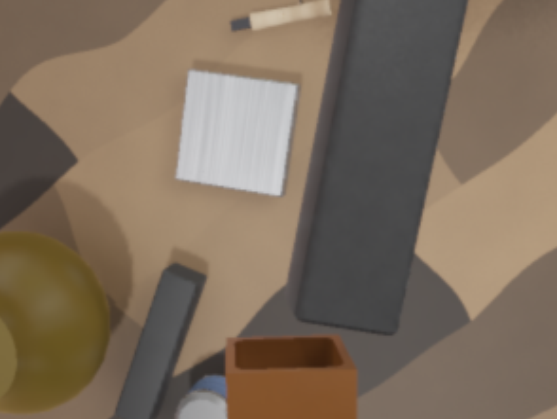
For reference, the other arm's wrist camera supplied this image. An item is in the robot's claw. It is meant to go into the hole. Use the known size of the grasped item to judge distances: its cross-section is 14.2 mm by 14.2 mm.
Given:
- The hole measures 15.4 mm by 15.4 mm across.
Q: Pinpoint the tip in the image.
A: (337, 316)
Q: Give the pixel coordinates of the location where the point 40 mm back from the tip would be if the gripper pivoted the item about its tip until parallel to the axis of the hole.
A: (333, 24)
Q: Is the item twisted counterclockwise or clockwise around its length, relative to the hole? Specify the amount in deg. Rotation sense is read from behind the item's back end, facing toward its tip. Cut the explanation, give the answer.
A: Counterclockwise, 2°
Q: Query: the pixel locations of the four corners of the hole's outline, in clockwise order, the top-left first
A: (234, 339), (331, 336), (345, 366), (235, 370)
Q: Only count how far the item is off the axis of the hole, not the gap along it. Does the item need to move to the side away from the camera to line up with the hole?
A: Yes
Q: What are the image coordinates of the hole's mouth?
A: (286, 352)
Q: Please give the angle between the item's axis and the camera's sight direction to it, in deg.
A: 77°
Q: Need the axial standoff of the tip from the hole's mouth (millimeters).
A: 7 mm
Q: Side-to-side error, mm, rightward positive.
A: 7 mm
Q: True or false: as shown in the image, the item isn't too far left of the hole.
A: True
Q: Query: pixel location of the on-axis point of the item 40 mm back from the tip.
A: (395, 28)
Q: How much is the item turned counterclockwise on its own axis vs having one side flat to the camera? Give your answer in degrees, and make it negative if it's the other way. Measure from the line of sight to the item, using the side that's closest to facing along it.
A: 13
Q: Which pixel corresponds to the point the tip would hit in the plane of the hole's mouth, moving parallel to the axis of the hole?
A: (337, 360)
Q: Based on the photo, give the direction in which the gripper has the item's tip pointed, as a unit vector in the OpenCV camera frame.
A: [-0.17, 0.97, 0.16]
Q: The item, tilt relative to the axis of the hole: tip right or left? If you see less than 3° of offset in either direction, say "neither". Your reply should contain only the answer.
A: Left
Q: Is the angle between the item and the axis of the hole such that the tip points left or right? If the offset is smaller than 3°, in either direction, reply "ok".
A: Left
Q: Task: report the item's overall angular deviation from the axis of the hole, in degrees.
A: 12°
